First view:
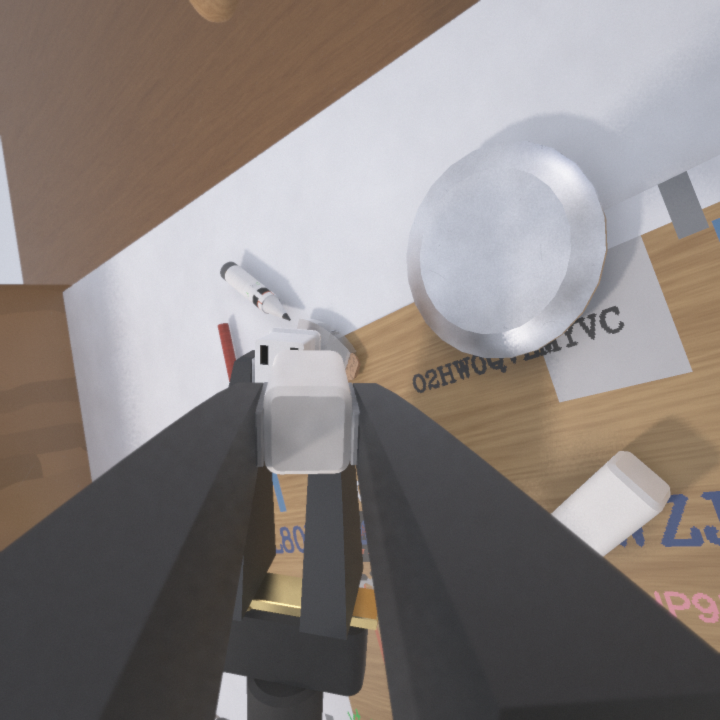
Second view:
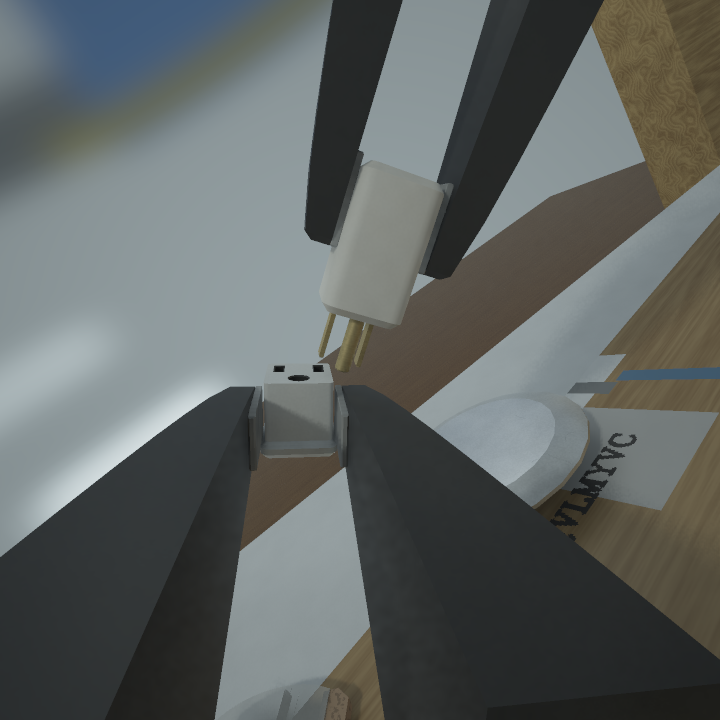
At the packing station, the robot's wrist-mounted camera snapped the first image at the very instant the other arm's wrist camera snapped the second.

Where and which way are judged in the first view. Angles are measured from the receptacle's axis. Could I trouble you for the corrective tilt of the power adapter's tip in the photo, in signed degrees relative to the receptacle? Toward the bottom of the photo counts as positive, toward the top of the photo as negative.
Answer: +3°

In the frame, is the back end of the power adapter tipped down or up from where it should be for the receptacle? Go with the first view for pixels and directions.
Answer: down

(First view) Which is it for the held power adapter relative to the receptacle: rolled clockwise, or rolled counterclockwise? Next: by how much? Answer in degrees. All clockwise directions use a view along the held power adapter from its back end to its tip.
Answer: 1 degree counterclockwise

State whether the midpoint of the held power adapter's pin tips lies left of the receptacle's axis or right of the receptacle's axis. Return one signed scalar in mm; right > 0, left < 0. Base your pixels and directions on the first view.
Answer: 13.3

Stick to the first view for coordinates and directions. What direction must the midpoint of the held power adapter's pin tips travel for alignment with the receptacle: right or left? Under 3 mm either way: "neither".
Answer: Left

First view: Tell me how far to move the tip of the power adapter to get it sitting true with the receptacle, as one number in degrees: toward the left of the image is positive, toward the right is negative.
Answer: -15°

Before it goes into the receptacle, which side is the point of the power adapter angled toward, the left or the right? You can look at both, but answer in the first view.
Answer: It's angled toward the left.

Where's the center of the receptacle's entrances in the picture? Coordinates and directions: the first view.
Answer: (278, 368)

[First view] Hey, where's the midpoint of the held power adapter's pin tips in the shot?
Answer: (308, 370)

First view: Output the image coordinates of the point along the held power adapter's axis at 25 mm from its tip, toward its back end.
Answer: (308, 391)

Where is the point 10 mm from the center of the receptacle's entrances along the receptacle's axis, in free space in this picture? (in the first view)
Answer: (270, 374)

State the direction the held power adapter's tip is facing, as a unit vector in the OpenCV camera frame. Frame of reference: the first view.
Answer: [-0.10, -0.28, 0.96]

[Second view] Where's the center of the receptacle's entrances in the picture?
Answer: (298, 372)

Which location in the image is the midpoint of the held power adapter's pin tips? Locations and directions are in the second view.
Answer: (340, 364)

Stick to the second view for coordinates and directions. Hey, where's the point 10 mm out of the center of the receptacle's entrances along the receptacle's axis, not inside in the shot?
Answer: (298, 342)

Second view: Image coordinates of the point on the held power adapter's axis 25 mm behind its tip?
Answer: (363, 290)

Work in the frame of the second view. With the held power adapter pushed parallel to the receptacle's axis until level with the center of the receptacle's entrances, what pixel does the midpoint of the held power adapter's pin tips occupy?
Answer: (339, 371)

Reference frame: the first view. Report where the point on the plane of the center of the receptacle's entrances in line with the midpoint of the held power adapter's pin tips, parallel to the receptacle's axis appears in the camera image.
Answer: (310, 369)

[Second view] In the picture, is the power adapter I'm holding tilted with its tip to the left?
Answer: Yes
